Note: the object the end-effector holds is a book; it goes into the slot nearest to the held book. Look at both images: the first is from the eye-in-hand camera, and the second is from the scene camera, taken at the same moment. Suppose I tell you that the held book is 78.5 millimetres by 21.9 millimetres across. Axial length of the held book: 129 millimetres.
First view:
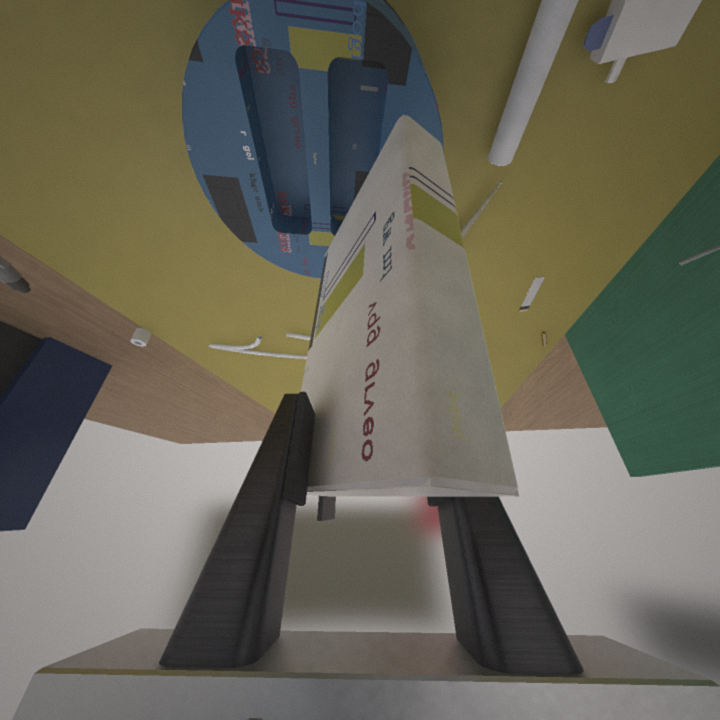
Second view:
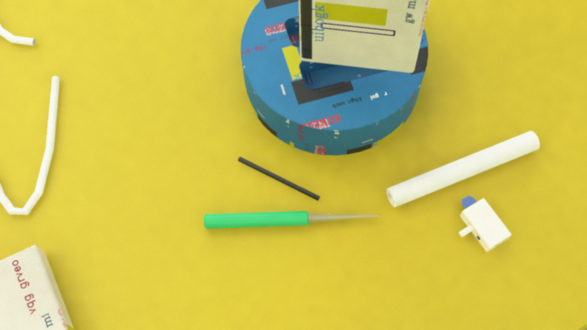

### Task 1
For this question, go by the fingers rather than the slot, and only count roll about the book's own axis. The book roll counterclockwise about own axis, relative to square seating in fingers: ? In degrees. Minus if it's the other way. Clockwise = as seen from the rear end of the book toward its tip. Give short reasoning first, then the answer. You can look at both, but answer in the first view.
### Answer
Across its tip, its midline runs from [355, 201] to [388, 221]
Square in the fingers, that would run from [353, 211] to [391, 212]
So it's rolled about 31° clockwise
So: -31
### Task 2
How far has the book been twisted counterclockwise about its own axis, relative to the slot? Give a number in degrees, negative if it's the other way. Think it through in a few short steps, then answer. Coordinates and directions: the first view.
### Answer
Across its tip, its midline runs from [355, 201] to [388, 221]
Matched to the slot, that would run from [353, 209] to [391, 214]
So it's rolled about 25° clockwise
So: -25
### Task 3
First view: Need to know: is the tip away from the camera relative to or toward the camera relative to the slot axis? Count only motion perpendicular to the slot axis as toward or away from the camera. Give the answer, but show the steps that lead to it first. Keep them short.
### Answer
The first view: tip at [372, 211], slot at [353, 171]
The second view: tip at [358, 54], slot at [356, 62]
Let g be the gap along the axis, d the offset away from the first view's camera, and s the offset to the right in the first view
s ≈ 10.3 mm
In the first view it looks 16.4 mm out along the axis: 0.42 g + 0.91 d - 0.06 s = 16.4
In the second view it looks 5.9 mm out along the axis: 0.52 g - 0.42 d - 0.74 s = 5.9
Solving: g = 29.9 mm, d = 4.9 mm
So: Away
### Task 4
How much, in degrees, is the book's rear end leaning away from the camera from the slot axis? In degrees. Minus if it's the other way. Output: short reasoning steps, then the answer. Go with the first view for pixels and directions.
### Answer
Tip at [372, 211]
50 mm back along its center line: [369, 282]
If it were straight, that would be at [374, 282]
The difference has a component of 0.4 px toward the camera
At about 1.79 px/mm, that's 0.4 / 1.79 = 0.2 mm
Its rear end leans asin(0.2 / 50) = 0° that way
So: 0
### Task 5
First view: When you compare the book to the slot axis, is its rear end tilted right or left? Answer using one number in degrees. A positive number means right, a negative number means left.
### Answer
-3
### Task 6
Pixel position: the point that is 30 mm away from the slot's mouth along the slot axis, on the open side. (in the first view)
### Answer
[352, 202]
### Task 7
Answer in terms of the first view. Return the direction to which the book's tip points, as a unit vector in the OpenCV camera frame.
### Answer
[0.05, -0.87, 0.49]
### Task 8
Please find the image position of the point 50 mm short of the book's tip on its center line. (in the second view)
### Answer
[362, 9]
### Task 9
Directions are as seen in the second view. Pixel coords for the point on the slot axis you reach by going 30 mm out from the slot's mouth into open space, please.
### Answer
[359, 40]
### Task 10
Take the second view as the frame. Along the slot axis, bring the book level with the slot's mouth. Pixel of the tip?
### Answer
[355, 76]
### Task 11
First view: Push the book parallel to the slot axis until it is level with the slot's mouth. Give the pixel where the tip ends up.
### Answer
[371, 180]
